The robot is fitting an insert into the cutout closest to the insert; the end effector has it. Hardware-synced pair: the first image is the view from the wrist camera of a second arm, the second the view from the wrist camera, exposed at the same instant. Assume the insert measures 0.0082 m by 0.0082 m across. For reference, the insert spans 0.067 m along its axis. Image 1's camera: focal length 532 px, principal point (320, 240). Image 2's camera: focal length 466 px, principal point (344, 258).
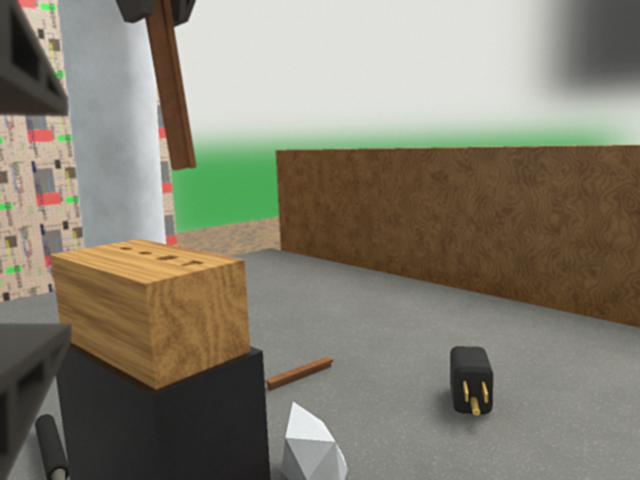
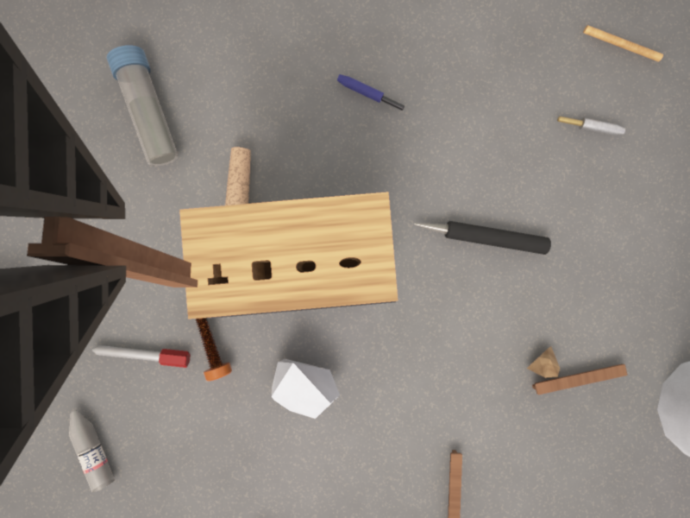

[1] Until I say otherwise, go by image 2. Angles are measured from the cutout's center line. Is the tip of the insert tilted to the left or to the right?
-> The tip is tilted to the right.

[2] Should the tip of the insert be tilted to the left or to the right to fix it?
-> The tip should be tilted to the left.

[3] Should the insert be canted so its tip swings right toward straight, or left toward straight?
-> Left

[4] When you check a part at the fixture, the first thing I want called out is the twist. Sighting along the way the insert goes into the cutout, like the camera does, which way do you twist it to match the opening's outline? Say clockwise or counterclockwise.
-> counterclockwise

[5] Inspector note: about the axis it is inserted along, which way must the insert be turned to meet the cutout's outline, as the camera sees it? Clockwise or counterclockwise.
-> counterclockwise

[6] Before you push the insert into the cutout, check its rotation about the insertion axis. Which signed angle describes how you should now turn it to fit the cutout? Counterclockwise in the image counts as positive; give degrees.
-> +5.4°

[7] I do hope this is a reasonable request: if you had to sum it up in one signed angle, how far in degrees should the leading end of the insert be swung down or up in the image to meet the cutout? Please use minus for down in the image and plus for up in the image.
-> +7.2°

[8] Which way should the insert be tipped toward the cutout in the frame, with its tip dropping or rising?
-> rising
